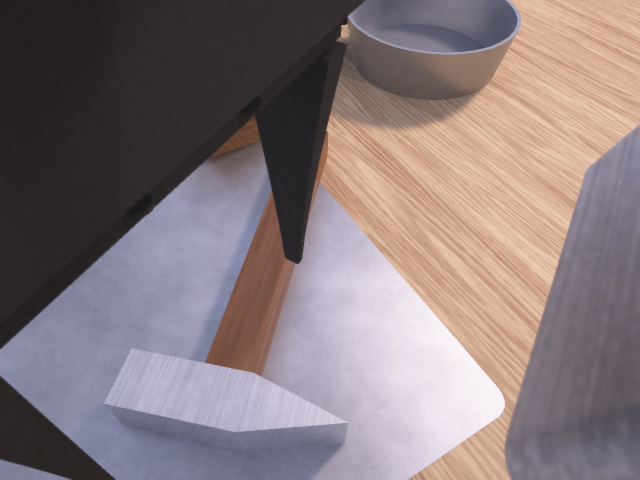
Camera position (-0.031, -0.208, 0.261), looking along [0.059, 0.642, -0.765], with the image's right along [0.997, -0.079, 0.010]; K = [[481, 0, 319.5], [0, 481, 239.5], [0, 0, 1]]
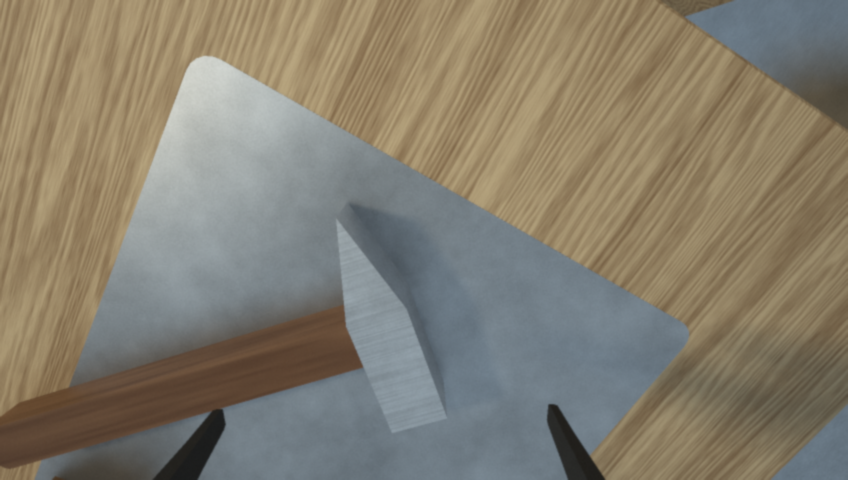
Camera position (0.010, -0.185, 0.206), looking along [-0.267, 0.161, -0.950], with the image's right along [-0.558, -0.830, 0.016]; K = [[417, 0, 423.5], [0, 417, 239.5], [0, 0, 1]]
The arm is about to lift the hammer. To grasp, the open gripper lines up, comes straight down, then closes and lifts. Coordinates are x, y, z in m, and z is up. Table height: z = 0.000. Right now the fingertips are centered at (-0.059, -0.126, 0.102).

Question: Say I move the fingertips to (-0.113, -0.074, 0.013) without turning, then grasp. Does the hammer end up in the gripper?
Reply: No.

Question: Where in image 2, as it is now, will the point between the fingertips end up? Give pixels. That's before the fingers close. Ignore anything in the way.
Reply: (376, 410)

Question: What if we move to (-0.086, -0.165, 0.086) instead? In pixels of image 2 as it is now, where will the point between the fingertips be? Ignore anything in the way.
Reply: (527, 380)

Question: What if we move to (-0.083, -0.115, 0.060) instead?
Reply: (405, 393)
